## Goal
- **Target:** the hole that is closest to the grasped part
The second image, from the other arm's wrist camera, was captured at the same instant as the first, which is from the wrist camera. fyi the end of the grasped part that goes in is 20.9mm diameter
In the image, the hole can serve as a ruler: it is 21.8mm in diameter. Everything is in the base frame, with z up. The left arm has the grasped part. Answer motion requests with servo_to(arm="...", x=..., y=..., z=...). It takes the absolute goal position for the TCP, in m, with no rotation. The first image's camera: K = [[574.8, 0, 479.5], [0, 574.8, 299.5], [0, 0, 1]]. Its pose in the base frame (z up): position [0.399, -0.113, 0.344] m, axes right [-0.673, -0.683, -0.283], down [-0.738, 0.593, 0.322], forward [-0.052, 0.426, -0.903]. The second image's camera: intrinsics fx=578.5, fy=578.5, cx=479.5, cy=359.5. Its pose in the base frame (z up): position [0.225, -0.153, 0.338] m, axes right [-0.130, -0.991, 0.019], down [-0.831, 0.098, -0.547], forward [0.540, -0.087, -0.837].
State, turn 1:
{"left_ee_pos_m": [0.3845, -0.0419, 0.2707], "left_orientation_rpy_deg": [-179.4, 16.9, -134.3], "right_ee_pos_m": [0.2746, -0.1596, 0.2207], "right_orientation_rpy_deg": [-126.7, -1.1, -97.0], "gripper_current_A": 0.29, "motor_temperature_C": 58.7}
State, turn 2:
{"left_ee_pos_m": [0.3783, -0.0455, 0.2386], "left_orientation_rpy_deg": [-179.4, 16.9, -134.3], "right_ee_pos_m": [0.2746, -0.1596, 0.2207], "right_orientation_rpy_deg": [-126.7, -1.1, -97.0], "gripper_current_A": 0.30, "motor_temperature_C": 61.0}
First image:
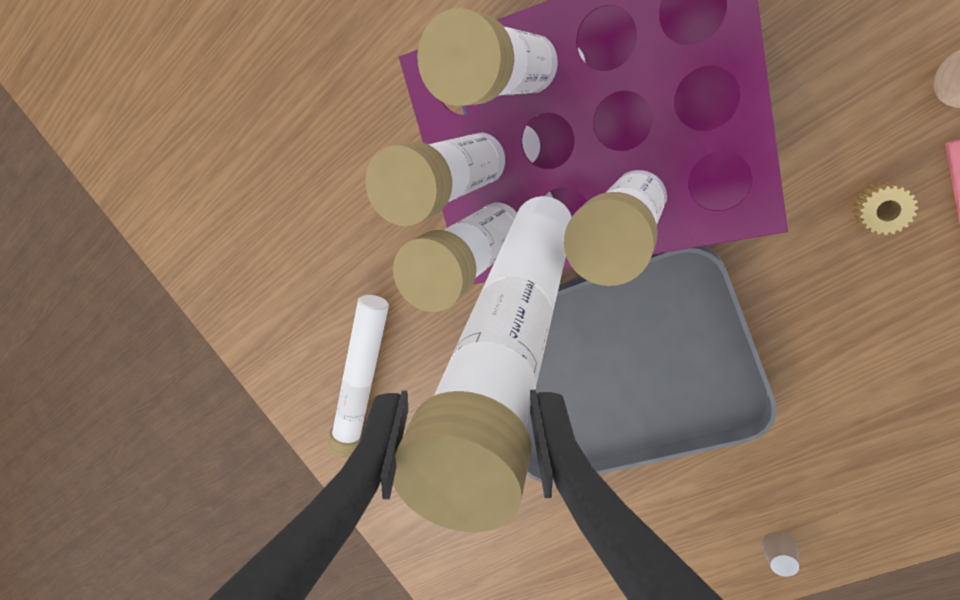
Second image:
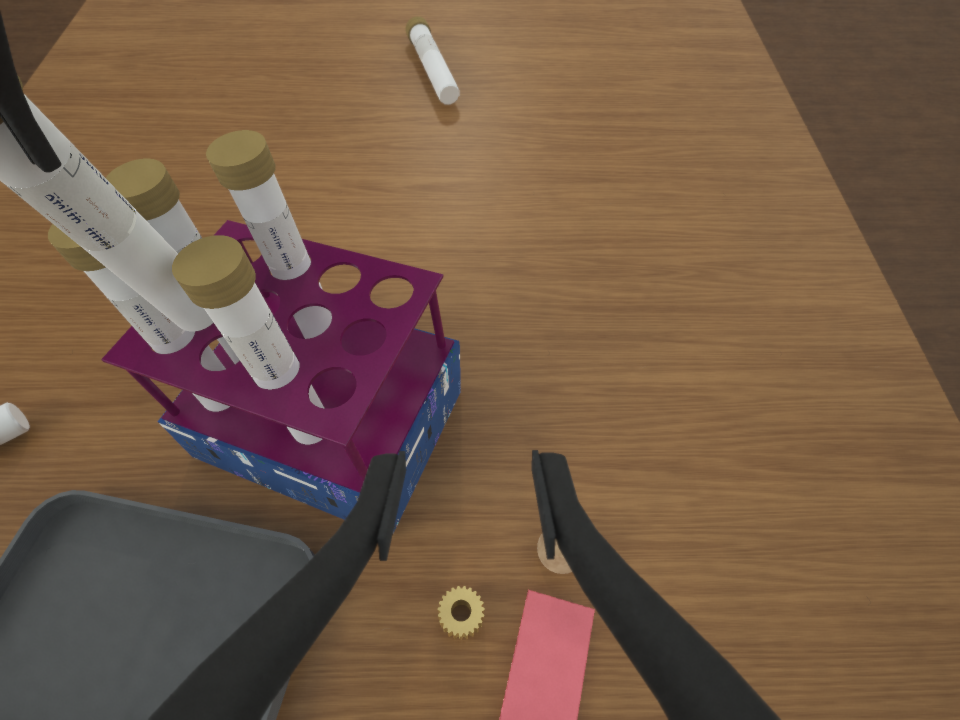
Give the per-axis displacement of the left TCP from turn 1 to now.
[-0.0062, -0.0036, -0.0321]

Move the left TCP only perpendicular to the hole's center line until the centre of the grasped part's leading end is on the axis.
servo_to(arm="left", x=0.3758, y=-0.0447, z=0.2386)
